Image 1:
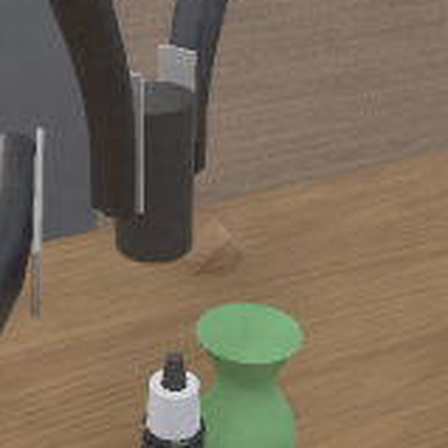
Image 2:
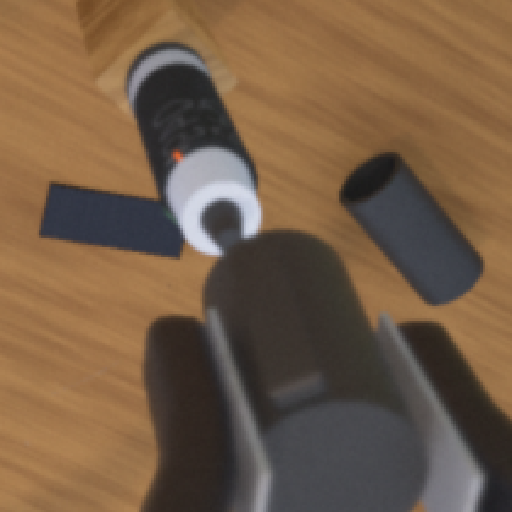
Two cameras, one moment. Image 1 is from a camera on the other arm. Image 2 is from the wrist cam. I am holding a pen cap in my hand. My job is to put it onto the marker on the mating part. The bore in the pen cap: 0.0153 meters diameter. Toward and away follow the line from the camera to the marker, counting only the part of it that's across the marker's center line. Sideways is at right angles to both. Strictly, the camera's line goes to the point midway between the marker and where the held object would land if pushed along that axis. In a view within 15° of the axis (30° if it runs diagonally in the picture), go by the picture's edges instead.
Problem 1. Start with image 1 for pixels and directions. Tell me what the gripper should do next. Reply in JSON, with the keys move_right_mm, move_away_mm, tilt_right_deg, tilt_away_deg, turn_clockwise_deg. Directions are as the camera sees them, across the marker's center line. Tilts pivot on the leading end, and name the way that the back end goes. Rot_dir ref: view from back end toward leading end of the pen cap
{"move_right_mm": 5.6, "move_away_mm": -3.7, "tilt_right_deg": 0, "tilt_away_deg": 3, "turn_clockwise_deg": 0}
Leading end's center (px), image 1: (153, 243)
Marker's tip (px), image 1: (174, 356)
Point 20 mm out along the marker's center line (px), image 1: (176, 288)
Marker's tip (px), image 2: (230, 241)
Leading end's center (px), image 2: (275, 294)
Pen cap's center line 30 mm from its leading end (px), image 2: (318, 429)
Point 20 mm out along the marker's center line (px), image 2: (255, 303)
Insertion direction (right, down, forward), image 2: [-0.03, -0.49, 0.87]
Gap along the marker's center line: 30.3 mm
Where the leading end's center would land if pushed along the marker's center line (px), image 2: (234, 200)
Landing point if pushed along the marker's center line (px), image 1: (152, 347)
